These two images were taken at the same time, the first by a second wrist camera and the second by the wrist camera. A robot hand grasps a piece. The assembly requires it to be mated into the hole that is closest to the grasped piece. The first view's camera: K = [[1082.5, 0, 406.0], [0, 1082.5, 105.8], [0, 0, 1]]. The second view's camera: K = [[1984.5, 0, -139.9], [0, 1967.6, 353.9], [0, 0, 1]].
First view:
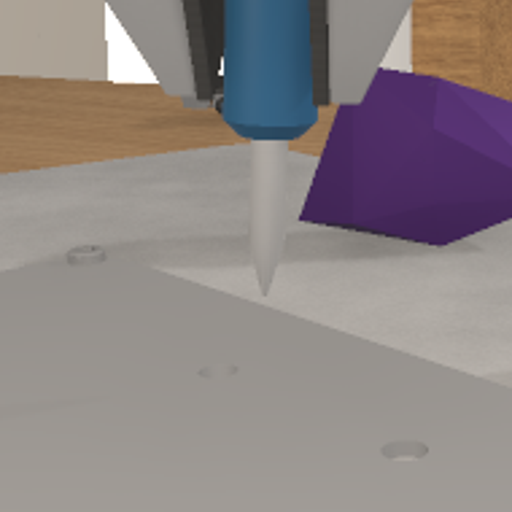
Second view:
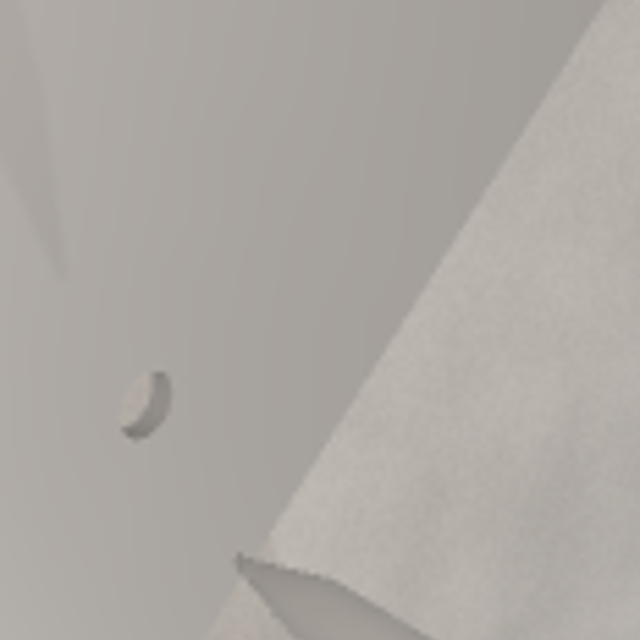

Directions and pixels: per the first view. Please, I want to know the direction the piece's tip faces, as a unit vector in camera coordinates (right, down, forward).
[-0.05, 0.99, 0.13]
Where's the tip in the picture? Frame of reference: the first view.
(264, 295)
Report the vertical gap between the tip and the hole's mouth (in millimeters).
10.3 mm
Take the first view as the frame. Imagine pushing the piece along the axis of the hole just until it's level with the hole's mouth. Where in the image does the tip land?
(268, 375)
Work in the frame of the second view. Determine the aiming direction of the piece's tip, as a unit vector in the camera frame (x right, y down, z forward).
[-0.61, -0.40, 0.69]
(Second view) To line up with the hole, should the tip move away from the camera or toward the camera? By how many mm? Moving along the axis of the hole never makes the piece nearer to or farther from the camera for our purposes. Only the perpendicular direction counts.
Toward, 2.5 mm
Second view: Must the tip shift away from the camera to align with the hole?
No
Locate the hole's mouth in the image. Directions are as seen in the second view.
(146, 405)
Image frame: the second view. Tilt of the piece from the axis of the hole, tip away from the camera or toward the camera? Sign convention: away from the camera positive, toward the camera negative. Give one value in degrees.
-2
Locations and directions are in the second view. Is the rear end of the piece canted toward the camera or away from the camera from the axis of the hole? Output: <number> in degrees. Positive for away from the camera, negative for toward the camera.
2
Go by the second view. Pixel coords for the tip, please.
(236, 560)
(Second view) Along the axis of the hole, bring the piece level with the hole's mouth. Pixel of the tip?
(122, 498)
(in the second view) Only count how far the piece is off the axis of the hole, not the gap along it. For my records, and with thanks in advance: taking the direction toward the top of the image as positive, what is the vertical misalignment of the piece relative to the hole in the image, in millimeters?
-6.3 mm
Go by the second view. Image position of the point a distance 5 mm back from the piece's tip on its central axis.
(296, 597)
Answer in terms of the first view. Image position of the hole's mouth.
(218, 371)
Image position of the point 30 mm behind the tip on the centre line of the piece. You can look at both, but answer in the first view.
(272, 51)
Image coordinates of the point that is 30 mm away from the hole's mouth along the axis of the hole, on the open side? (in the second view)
(529, 593)
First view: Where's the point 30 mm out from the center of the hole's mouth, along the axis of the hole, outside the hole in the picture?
(207, 135)
